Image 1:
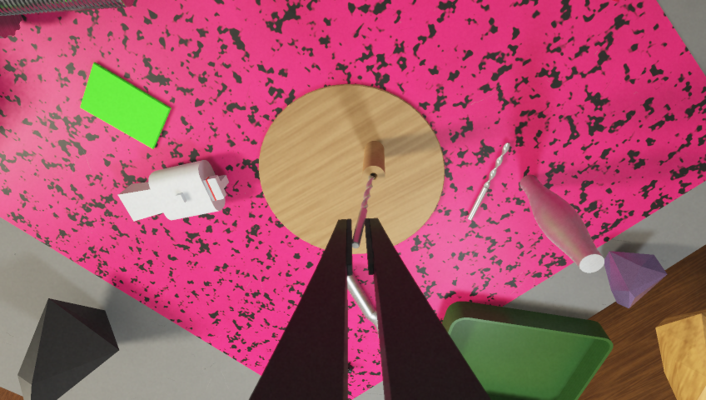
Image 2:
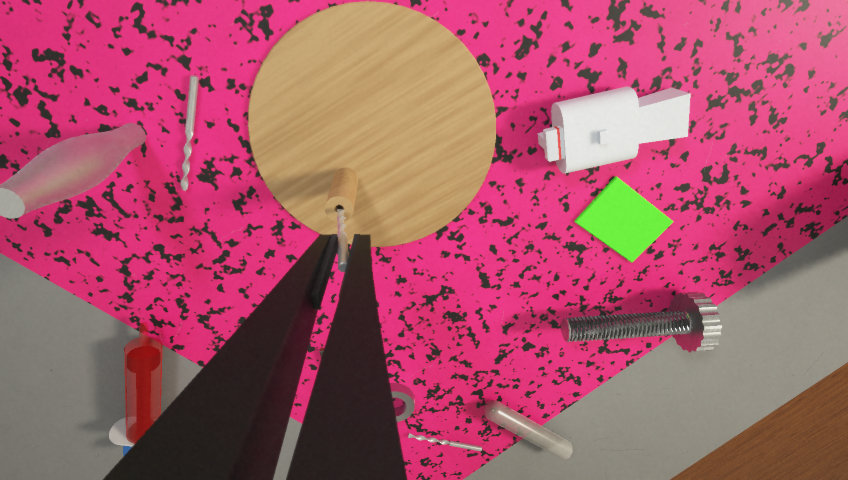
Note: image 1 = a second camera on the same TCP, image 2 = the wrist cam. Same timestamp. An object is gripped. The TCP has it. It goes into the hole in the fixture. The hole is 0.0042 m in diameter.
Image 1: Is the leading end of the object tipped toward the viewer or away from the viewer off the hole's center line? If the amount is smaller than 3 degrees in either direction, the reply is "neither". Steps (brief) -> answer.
If it were straight, the object would be seen about 25° from end-on
It's seen about 31° from end-on
Its back end leans 31 - 25 = 6° away from the viewer, so its leading end points toward the viewer
Answer: toward
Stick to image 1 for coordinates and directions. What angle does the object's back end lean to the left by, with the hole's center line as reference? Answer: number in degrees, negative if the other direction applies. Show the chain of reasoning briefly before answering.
Leading end at (371, 177)
50 mm back along its center line: (359, 229)
If it were straight, that would be at (370, 222)
The difference has a component of 10.9 px to the left
At about 2.13 px/mm, that's 10.9 / 2.13 = 5.1 mm
Its back end leans asin(5.1 / 50) = 6° that way, so its leading end points to the right
Answer: +6
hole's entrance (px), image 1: (373, 176)
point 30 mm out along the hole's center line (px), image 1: (372, 201)
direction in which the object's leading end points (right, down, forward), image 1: [0.16, -0.55, 0.82]
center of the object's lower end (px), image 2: (341, 210)
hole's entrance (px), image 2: (339, 209)
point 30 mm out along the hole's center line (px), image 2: (332, 238)
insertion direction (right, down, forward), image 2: [-0.07, -0.46, 0.88]
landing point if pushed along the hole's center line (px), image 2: (341, 209)
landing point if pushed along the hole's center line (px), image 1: (371, 176)
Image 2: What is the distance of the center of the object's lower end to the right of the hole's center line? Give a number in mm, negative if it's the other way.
+1.0
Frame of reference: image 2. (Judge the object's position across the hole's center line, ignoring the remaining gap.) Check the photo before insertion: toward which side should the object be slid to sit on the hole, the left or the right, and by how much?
The left, 1.0 mm
